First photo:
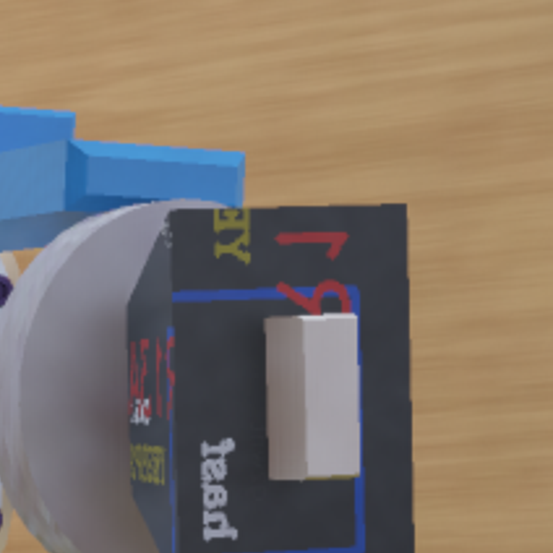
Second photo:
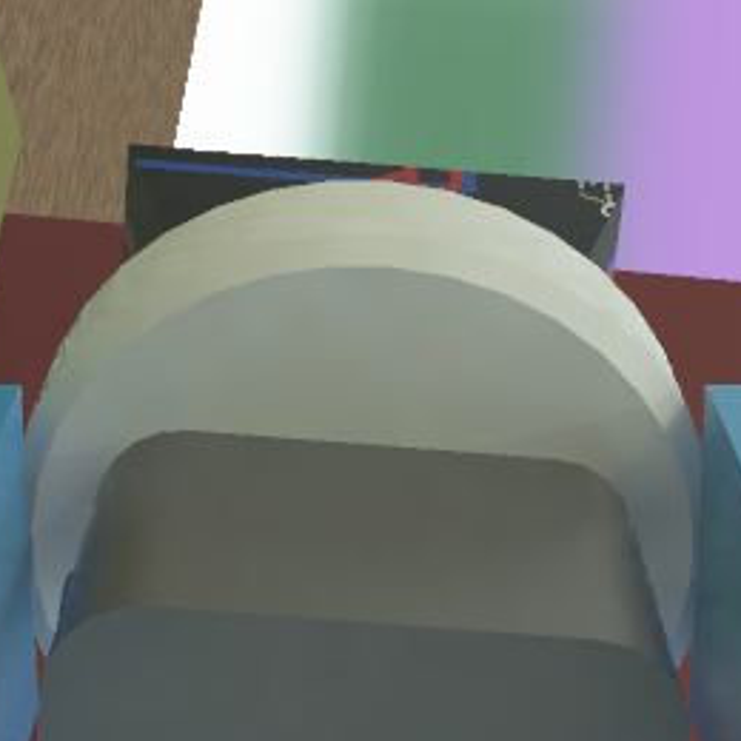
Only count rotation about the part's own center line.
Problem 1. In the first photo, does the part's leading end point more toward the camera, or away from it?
Toward
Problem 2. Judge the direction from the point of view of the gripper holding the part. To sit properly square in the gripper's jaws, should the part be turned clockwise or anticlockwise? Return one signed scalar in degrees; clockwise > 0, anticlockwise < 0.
-5
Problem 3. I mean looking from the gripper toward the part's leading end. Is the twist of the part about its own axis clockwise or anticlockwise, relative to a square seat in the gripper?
Clockwise
